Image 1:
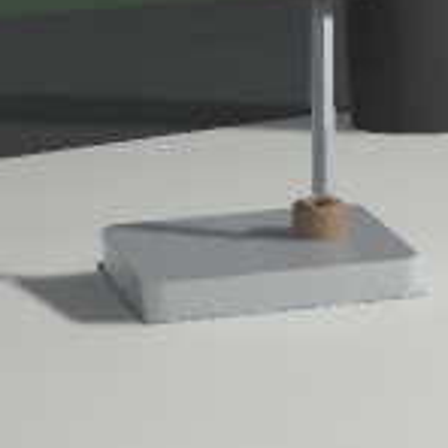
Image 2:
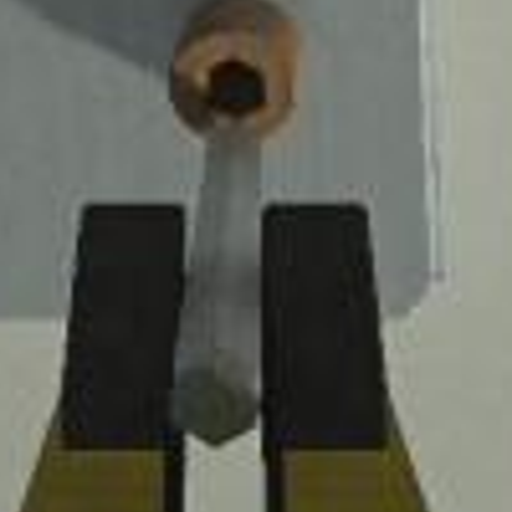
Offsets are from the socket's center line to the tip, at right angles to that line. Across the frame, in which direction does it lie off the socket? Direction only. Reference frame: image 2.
right
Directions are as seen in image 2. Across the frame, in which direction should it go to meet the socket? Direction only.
left
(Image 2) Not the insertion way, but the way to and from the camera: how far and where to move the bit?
4.2 mm closer to the camera
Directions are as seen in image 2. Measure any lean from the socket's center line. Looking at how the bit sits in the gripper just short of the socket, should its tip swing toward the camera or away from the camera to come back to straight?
Its tip should swing 18.5° toward the camera.
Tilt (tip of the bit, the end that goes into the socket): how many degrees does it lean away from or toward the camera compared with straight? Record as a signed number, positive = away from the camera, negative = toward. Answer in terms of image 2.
18.5°
